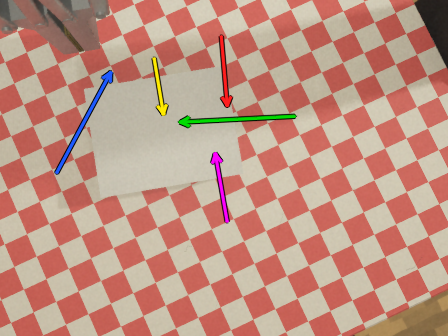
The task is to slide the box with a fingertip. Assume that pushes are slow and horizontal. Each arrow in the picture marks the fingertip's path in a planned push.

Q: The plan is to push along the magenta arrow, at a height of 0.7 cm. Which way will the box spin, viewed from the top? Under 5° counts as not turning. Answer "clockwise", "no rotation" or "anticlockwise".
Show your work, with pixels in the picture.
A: The push goes from (227, 221) to (215, 153).
In the picture, it goes mostly up.
The center of mass is at (164, 133).
The push's line passes right of the center of mass.
Pushing up, right of the center of mass, turns it counterclockwise.
Answer: anticlockwise
